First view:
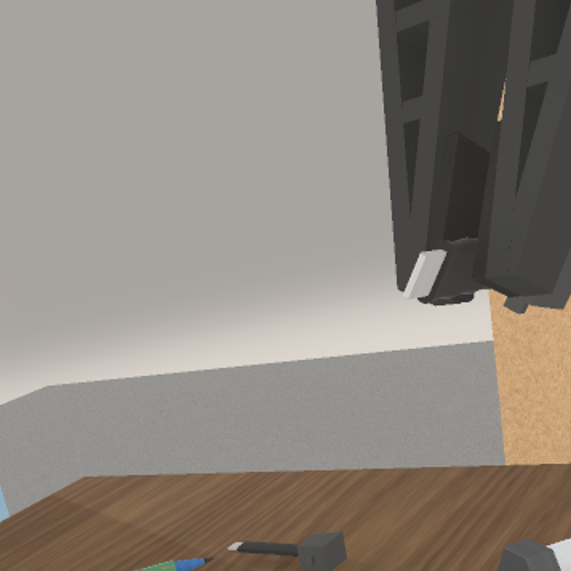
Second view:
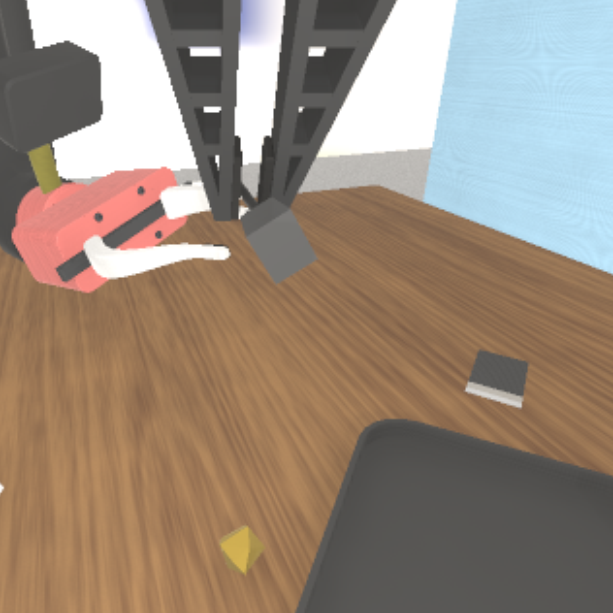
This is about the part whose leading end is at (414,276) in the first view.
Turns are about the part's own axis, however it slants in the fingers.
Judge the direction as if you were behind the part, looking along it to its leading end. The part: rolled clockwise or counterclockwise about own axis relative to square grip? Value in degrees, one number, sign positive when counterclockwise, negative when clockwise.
31
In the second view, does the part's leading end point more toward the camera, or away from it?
away
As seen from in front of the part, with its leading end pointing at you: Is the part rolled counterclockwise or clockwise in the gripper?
clockwise
